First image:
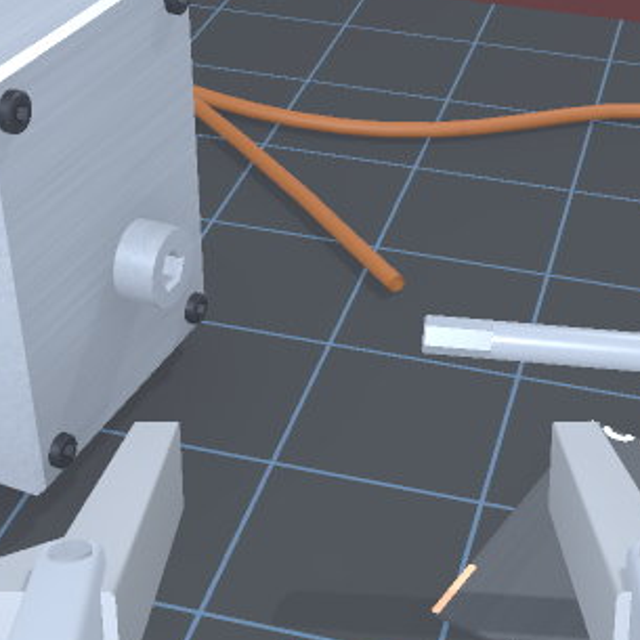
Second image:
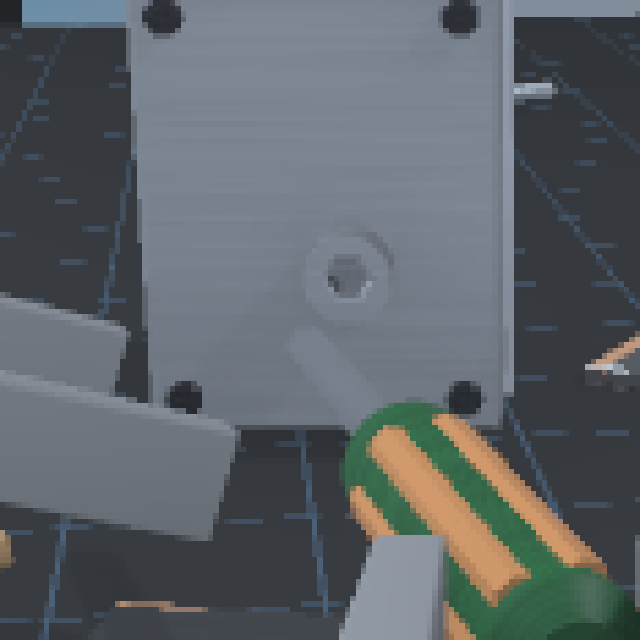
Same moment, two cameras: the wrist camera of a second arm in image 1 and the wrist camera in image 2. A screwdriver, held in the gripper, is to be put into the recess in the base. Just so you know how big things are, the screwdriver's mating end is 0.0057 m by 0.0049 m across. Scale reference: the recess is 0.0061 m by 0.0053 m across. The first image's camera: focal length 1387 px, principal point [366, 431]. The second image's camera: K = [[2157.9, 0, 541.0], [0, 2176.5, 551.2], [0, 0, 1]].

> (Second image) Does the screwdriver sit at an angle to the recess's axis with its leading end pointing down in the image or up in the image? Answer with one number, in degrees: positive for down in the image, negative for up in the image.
-1

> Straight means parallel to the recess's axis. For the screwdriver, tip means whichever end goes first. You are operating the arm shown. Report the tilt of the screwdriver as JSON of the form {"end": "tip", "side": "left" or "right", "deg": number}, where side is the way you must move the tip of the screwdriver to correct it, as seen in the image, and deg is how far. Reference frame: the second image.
{"end": "tip", "side": "right", "deg": 18}

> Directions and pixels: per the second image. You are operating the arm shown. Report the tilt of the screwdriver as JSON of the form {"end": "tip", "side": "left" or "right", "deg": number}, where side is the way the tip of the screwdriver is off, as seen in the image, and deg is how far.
{"end": "tip", "side": "left", "deg": 18}

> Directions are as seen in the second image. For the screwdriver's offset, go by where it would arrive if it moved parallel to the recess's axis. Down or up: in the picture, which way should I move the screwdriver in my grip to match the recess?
down

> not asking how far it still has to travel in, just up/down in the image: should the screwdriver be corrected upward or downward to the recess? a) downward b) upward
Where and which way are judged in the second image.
a
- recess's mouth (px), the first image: [172, 268]
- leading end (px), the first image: [423, 333]
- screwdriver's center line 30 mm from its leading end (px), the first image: [627, 351]
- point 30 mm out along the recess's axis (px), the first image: [347, 314]
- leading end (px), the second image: [307, 345]
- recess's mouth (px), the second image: [347, 280]
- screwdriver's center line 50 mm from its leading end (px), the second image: [407, 465]
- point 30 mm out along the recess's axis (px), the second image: [328, 330]
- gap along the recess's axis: 42.8 mm
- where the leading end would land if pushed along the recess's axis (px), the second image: [336, 271]
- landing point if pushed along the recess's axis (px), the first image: [167, 266]
